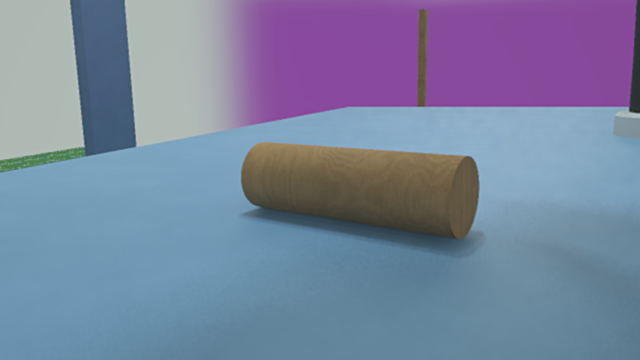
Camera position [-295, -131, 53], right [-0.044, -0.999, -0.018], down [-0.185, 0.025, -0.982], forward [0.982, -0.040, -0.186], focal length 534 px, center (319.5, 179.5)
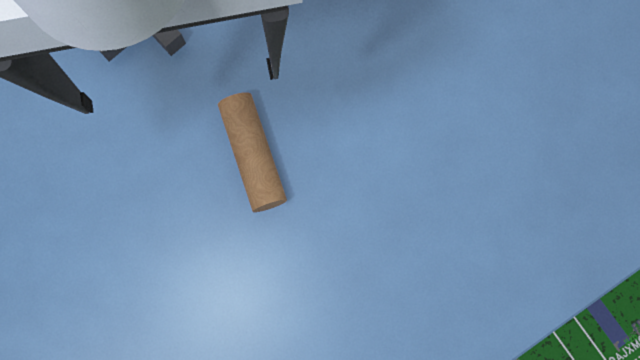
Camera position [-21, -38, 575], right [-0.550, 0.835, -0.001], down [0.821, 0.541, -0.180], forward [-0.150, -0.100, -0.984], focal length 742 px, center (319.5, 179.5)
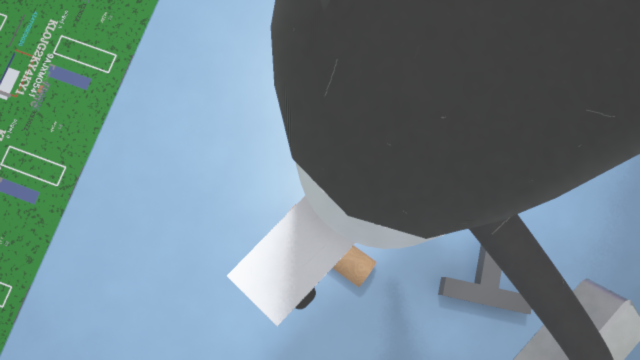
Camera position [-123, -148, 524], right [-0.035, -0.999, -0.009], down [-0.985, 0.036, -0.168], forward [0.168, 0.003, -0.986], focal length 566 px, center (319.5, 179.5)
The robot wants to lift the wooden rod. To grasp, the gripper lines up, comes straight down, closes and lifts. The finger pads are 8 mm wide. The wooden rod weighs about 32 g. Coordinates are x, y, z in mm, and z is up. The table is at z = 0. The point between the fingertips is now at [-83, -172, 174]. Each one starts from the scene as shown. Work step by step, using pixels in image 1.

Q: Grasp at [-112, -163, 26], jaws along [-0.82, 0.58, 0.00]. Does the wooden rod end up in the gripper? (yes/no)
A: Open fingertips: [311, 183] and [441, 143]
Their height above the table: 26 mm
Way in: clear.
The fingers overlap it by 2 mm from their tips.
They meet a corner or a slope.
That's too steep for friction to hold.
Answer: no

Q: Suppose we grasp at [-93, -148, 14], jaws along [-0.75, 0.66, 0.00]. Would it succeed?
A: Open fingertips: [248, 208] and [407, 165]
Their height above the table: 14 mm
Way in: clear.
The fingers overlap it by 14 mm from their tips.
Width at the pads: 27 mm
Once gripped, the pads press on it about 5° from head-on.
Weight: about 32 g
Center of mass: [351, 184], 4 mm horizontally from the middle of where it's gripped
The pads can hold that.
Answer: Yes

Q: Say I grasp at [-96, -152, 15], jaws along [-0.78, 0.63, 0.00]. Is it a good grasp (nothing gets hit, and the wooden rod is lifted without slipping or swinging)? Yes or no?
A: Open fingertips: [267, 208] and [415, 164]
Their height above the table: 15 mm
Way in: clear.
The fingers overlap it by 13 mm from their tips.
Width at the pads: 26 mm
Once gripped, the pads press on it about 5° from head-on.
Weight: about 32 g
Center of mass: [351, 184], 1 mm horizontally from the middle of where it's gripped
The pads can hold that.
Answer: Yes

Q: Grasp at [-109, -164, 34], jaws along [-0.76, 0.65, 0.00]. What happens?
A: Open fingertips: [301, 150] and [454, 123]
Their height above the table: 34 mm
Way in: clear.
Between the pads: nothing. They close 6 mm short of it.
Answer: The fingers miss it, and close on air.

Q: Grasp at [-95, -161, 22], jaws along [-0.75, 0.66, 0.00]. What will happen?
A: Open fingertips: [289, 183] and [437, 147]
Their height above the table: 22 mm
Way in: clear.
The fingers overlap it by 6 mm from their tips.
They meet a corner or a slope.
That's too steep for friction to hold.
Answer: It slips out of the fingers as they lift.

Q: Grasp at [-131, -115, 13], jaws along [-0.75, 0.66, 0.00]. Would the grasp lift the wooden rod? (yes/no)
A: Open fingertips: [98, 252] and [343, 185]
Their height above the table: 13 mm
Way in: a finger hits the wooden rod at [350, 149].
Answer: no

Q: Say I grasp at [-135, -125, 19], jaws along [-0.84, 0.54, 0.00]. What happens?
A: Open fingertips: [157, 239] and [353, 170]
Their height above the table: 19 mm
Way in: a finger hits the wooden rod at [346, 149].
Answer: A finger hits the wooden rod on the way in.
